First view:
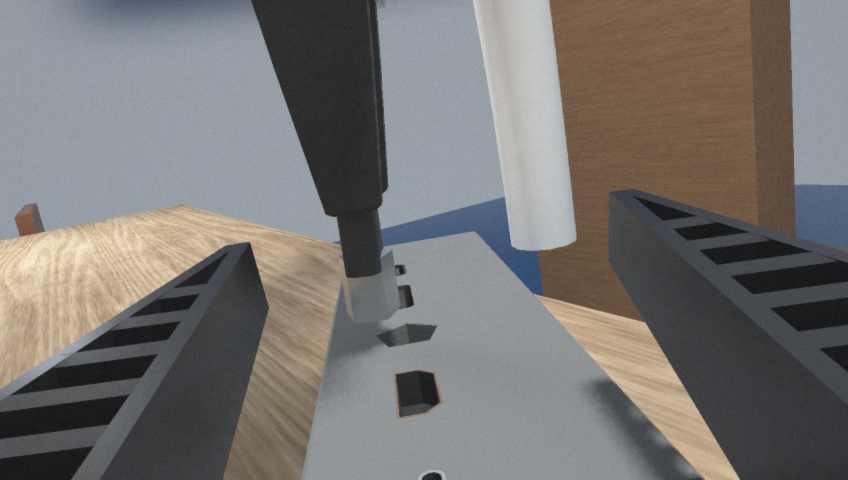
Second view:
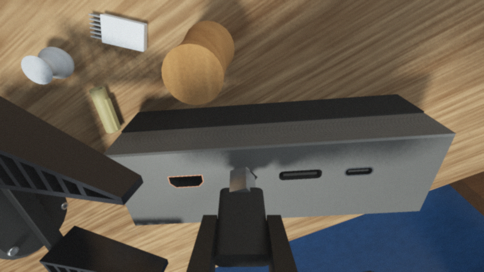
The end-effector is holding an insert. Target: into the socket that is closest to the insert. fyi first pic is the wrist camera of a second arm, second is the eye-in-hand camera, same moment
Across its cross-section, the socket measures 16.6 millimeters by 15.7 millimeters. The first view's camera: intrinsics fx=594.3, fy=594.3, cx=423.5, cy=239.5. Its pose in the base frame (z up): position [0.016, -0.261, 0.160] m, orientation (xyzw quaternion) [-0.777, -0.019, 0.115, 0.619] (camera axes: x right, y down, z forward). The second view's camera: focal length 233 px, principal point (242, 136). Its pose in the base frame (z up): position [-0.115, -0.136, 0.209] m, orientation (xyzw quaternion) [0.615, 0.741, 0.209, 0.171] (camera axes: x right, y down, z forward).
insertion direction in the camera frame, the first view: [0.15, 0.97, 0.21]
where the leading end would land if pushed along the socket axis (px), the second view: (241, 167)
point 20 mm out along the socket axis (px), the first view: (395, 261)
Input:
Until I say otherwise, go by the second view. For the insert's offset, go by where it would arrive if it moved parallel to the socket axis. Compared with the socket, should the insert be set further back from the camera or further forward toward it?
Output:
Further back
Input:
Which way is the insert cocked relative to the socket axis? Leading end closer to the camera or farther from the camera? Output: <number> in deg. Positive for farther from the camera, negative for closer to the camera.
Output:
-2
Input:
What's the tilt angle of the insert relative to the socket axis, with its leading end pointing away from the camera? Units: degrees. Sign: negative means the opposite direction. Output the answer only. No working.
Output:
-2
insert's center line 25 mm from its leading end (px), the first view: (359, 220)
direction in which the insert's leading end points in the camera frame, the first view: [0.13, 0.97, 0.20]
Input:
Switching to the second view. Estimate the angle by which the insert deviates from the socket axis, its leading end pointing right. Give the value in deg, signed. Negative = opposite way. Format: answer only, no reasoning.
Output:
0
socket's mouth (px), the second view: (242, 178)
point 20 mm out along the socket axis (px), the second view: (243, 204)
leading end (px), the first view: (373, 314)
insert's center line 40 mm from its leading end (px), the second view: (242, 243)
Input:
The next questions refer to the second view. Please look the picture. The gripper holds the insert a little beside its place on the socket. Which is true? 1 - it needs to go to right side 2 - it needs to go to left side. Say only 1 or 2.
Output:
1
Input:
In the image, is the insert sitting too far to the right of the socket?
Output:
No
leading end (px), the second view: (241, 176)
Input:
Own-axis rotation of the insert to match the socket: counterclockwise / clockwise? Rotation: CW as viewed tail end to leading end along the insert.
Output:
counterclockwise
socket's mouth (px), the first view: (407, 333)
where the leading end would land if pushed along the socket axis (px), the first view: (378, 339)
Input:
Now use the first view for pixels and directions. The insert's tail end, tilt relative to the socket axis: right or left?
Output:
right
